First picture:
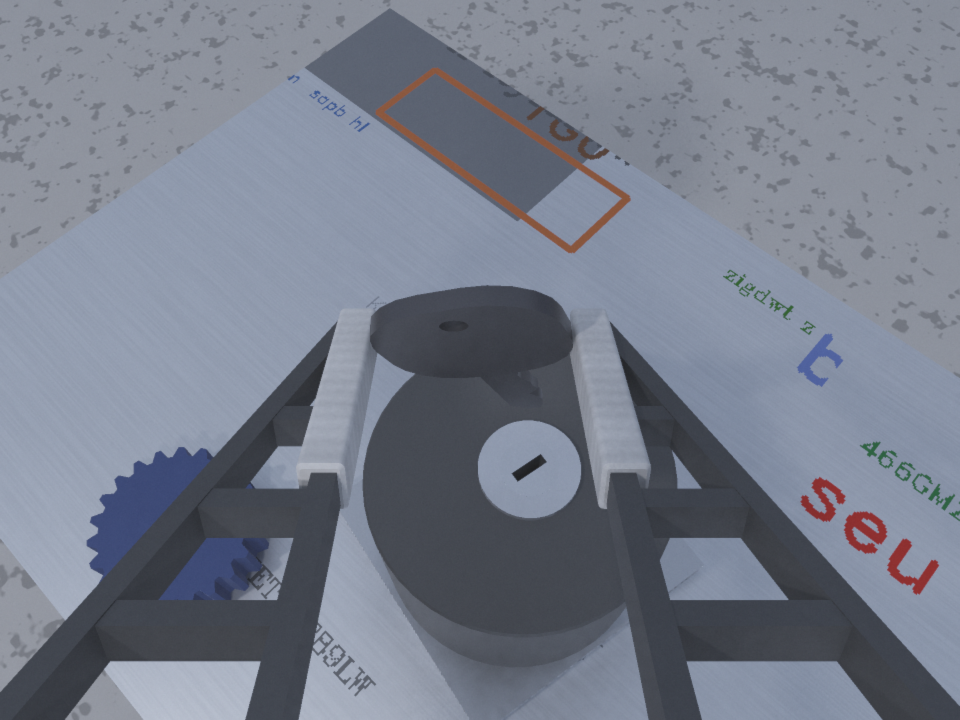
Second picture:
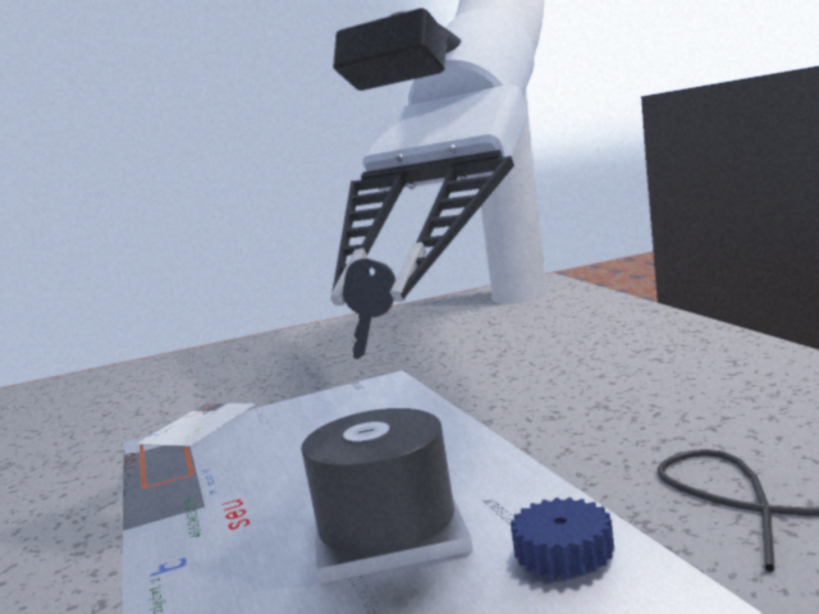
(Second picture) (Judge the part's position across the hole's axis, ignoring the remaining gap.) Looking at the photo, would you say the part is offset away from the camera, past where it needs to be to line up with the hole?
Yes

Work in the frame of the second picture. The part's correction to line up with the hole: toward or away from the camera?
Toward

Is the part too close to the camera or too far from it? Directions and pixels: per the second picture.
Too far

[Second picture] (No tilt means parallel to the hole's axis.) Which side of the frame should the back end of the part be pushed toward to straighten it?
Left

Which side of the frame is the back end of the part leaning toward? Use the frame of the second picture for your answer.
Right

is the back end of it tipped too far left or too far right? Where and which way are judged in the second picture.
right

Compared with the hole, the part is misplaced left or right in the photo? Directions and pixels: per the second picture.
Right

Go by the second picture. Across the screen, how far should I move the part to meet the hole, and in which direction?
1.6 mm to the left

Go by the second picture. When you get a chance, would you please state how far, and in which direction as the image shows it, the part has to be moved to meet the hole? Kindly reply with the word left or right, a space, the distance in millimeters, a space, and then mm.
left 1.6 mm

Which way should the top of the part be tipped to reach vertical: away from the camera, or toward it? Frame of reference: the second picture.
away
